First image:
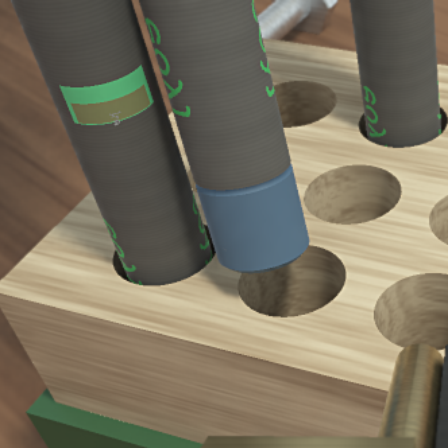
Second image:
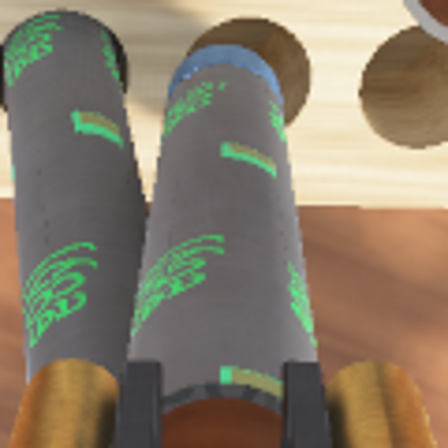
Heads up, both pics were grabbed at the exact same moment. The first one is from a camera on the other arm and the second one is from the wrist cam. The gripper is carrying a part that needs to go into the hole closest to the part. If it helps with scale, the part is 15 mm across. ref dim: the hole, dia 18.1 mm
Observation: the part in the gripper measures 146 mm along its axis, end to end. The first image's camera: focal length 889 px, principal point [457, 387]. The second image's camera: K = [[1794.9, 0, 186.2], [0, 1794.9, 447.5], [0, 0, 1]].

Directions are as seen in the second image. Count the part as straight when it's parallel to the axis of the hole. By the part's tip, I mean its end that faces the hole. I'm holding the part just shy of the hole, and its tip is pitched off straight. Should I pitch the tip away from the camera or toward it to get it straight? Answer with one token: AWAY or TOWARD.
TOWARD
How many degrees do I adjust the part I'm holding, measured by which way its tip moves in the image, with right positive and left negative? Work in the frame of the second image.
-4°
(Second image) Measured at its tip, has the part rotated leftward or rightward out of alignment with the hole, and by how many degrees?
Rightward, 4°
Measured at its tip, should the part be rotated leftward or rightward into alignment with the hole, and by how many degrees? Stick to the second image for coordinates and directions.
Leftward, 4°
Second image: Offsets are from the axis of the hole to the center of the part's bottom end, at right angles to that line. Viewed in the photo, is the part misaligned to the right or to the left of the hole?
Left
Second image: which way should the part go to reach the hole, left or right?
right
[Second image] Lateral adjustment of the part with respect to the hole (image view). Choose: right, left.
Right
